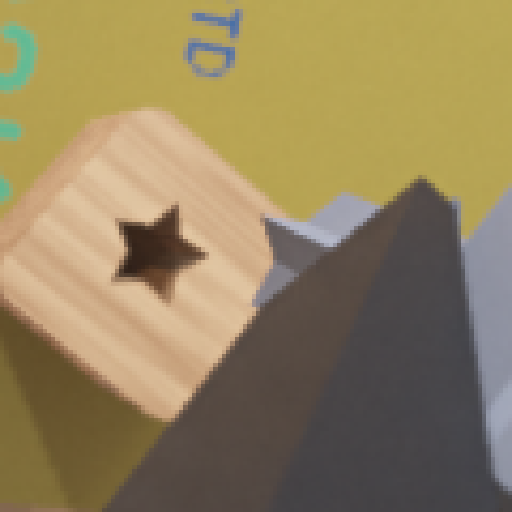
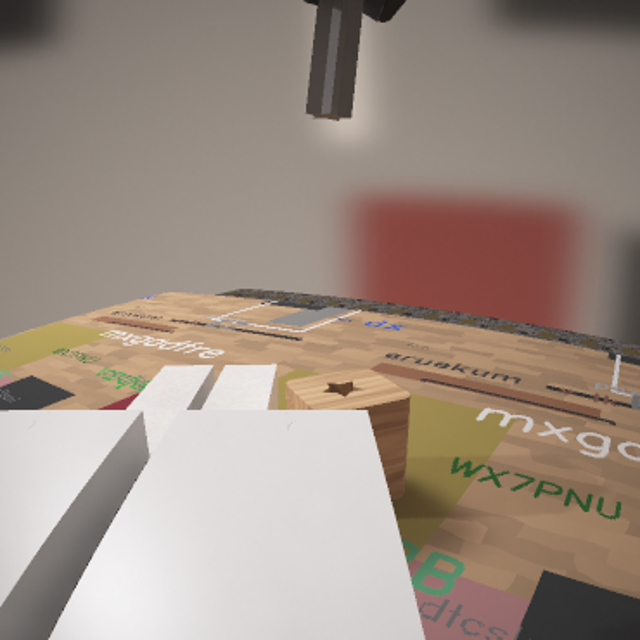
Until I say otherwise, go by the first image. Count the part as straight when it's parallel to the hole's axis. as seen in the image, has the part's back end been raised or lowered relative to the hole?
it's been lowered.
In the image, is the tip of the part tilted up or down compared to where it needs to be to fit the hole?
up
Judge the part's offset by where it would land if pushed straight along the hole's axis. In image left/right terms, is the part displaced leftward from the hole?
Yes
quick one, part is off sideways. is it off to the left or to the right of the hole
to the left
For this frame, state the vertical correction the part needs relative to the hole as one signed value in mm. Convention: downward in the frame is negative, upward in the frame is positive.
-1.7 mm
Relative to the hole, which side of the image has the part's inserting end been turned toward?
Left
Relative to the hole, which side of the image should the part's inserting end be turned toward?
Right
